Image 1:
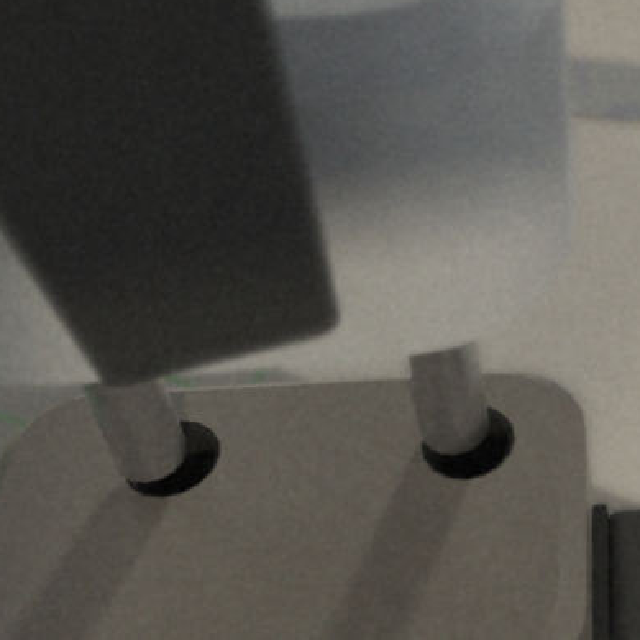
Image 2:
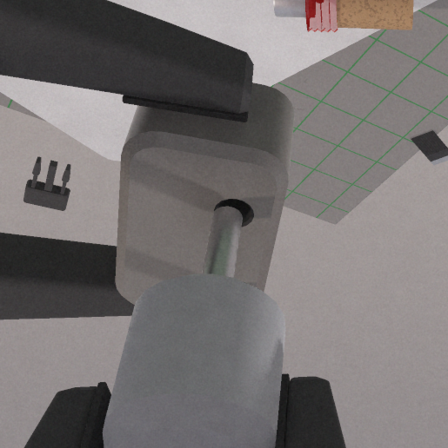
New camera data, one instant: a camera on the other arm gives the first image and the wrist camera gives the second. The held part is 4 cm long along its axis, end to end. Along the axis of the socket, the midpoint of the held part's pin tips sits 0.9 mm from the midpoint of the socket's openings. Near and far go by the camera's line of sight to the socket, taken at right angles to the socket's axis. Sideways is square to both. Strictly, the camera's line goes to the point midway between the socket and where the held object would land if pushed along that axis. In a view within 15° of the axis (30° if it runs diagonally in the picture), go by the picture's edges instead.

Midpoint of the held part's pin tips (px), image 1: (306, 444)
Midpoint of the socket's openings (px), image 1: (321, 449)
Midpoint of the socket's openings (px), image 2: (226, 256)
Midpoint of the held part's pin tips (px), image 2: (225, 256)
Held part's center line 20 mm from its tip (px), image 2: (208, 360)
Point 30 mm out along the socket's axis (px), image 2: (200, 415)
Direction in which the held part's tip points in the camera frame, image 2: [-0.05, -0.70, 0.71]
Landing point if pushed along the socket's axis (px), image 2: (226, 252)
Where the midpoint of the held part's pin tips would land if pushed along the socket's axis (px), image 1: (308, 452)
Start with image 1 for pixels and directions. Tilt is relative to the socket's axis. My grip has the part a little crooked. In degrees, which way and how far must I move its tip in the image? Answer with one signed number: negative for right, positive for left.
-2.0°
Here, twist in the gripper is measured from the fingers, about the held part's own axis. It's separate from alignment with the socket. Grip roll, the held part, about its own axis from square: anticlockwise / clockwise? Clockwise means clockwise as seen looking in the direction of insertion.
Clockwise
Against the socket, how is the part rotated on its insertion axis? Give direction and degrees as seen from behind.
Anticlockwise 3.9°
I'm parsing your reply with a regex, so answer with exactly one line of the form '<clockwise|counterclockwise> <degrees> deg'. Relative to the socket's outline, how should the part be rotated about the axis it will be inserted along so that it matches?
clockwise 3.9 deg
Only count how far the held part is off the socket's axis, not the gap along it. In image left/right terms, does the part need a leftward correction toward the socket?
No
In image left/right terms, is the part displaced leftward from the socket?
Yes
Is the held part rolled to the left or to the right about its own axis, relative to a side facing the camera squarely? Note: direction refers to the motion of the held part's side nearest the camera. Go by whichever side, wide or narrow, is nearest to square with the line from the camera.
Left
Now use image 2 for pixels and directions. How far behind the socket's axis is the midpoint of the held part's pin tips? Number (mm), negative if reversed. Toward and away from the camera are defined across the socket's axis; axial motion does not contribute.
-0.8
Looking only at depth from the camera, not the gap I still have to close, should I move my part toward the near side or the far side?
Toward the far side.
